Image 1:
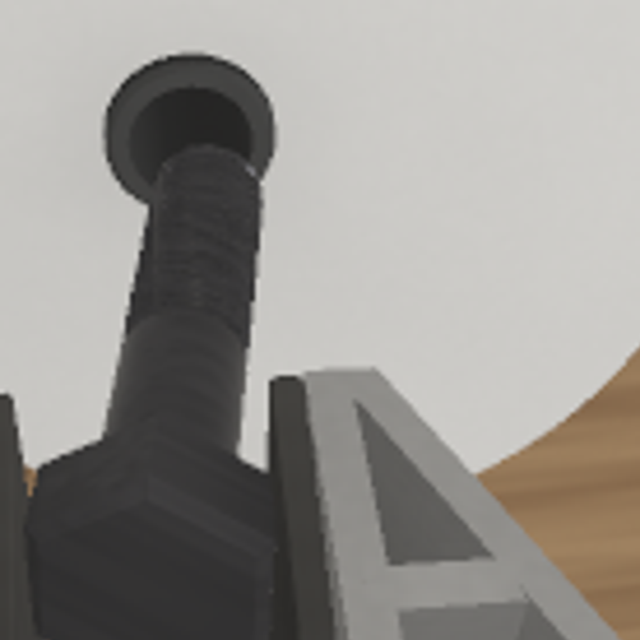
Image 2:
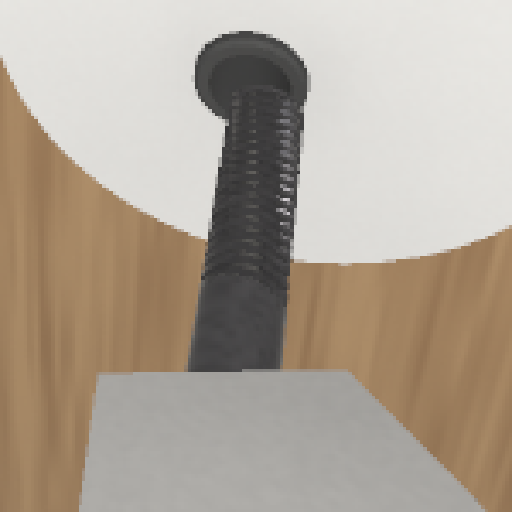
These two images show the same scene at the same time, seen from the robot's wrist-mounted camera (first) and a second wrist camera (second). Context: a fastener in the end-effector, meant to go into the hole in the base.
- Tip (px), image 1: (208,192)
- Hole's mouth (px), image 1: (190,143)
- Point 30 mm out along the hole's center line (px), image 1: (234,475)
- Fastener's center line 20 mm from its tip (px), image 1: (177,398)
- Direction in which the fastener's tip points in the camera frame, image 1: [0.11, -0.57, 0.82]
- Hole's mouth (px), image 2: (249,87)
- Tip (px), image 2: (266,109)
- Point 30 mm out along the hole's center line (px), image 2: (215,420)
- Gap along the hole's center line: 3 mm
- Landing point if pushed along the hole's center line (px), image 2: (268,84)
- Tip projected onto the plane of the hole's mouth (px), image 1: (204,166)

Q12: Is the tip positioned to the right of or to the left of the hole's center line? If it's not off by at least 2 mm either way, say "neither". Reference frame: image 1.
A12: neither

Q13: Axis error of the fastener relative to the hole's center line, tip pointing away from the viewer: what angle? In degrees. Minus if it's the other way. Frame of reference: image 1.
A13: 2

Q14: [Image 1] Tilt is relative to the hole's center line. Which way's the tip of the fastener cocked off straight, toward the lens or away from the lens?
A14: Away

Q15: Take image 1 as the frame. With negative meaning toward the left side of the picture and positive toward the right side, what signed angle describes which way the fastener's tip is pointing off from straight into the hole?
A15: +8°

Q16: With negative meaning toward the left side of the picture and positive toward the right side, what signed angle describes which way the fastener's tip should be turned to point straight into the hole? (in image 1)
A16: -8°

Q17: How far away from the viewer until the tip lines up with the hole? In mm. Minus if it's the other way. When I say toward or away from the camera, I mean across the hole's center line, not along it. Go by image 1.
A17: -2
